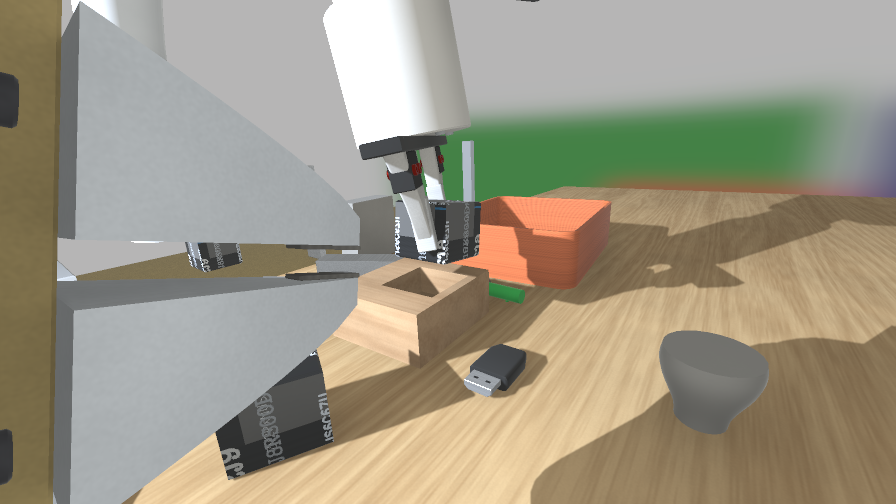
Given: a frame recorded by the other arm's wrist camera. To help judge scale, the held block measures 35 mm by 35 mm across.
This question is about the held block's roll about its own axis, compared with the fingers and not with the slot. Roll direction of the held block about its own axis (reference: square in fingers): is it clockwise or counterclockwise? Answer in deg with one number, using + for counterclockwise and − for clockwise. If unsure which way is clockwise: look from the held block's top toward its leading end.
-27.7
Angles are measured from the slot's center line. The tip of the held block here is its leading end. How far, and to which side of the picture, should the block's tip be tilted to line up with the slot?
4.1° to the right
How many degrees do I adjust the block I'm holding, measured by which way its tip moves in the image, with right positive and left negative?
4.1°
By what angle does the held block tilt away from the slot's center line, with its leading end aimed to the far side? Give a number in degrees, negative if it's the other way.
-5.8
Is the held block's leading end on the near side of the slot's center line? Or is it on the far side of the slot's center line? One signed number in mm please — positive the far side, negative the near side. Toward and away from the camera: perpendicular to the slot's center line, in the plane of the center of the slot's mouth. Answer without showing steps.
-0.6
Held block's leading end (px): (437, 256)
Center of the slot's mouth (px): (425, 280)
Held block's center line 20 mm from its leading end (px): (438, 222)
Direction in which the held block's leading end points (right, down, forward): [-0.03, 0.98, 0.18]
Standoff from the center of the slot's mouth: 15.0 mm
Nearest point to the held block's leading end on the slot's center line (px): (424, 256)
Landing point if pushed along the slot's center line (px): (439, 279)
